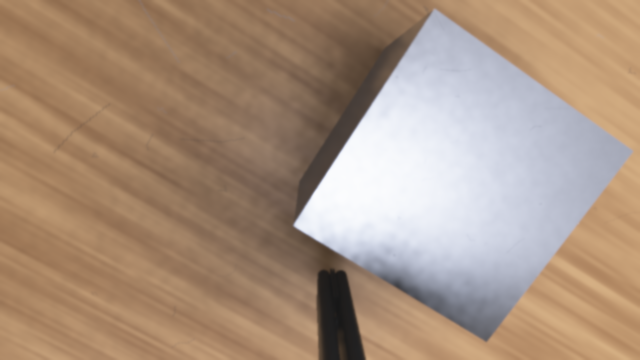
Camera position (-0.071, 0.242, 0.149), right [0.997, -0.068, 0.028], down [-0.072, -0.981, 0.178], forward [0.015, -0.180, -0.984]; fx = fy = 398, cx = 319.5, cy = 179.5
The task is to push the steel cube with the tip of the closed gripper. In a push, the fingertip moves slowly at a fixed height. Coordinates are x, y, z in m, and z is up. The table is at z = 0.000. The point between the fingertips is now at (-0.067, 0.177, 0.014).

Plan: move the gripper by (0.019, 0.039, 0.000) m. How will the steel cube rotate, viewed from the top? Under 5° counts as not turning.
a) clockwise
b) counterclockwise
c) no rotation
a

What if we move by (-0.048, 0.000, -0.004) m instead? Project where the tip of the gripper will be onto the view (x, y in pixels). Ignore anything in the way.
(202, 292)

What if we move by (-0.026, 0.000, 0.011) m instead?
(257, 308)
